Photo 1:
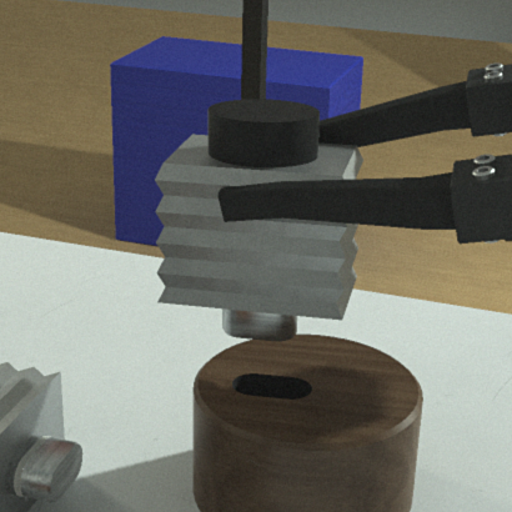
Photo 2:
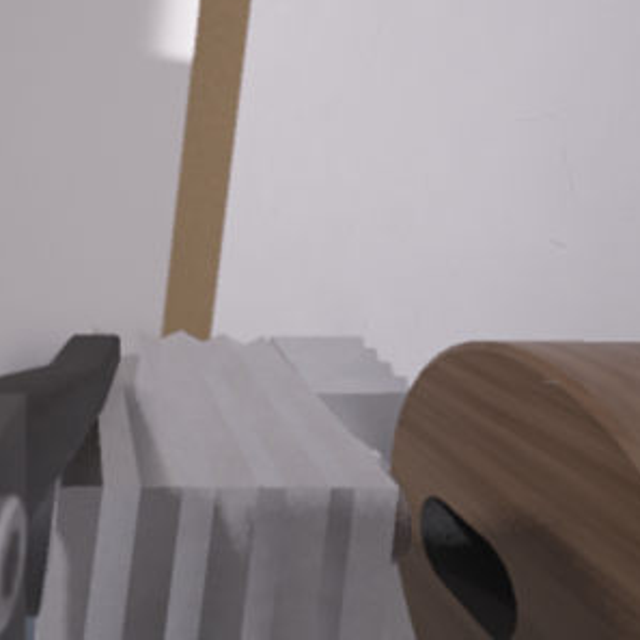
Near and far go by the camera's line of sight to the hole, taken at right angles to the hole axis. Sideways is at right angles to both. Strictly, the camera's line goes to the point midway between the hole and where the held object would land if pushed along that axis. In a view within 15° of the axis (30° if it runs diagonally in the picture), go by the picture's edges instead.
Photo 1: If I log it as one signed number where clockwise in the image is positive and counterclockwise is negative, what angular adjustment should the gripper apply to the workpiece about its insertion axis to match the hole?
-3°
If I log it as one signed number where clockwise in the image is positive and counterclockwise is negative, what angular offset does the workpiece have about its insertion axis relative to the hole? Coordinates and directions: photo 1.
3°
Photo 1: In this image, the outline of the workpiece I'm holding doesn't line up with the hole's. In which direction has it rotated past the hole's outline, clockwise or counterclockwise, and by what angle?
Clockwise, 3°.
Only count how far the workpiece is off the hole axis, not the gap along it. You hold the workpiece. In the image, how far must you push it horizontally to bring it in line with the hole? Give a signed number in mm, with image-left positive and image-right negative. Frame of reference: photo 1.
-4.6 mm
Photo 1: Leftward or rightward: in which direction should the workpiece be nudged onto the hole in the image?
Rightward
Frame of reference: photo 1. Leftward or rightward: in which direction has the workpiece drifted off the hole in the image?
Leftward
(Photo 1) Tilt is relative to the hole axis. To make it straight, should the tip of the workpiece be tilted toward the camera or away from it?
The tip should be tilted 2° away from the camera.
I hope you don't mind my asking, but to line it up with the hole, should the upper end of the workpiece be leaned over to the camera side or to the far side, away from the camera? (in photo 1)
Camera side
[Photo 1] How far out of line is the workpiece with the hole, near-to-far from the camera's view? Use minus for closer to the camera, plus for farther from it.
+9.9 mm
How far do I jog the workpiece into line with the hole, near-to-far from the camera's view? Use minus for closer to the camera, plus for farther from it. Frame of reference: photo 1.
-9.9 mm
